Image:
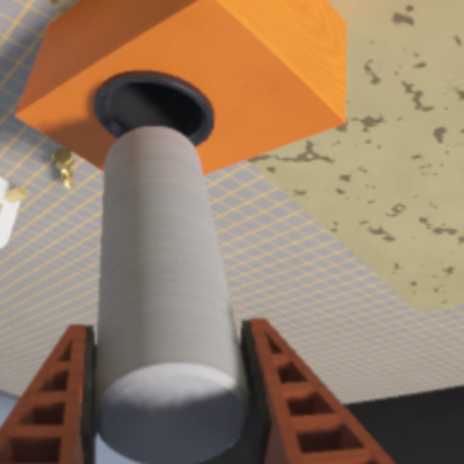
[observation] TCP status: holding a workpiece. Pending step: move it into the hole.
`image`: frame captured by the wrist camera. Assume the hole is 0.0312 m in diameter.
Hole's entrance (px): (153, 117)
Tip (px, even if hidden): (152, 168)
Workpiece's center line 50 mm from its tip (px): (160, 263)
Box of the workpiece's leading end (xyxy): [109, 128, 195, 204]
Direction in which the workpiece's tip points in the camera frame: [0.00, -0.56, 0.83]
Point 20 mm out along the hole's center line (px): (141, 169)
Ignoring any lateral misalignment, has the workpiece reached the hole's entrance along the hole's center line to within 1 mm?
No
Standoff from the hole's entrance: 17.7 mm
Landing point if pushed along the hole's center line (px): (162, 122)
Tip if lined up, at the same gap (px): (142, 163)
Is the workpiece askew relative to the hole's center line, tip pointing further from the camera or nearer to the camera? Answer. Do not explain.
Further
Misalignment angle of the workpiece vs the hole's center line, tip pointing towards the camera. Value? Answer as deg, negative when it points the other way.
-31
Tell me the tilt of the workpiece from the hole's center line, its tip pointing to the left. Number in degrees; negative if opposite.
+8
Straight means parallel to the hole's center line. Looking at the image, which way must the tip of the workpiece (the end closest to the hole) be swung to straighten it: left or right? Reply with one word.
right
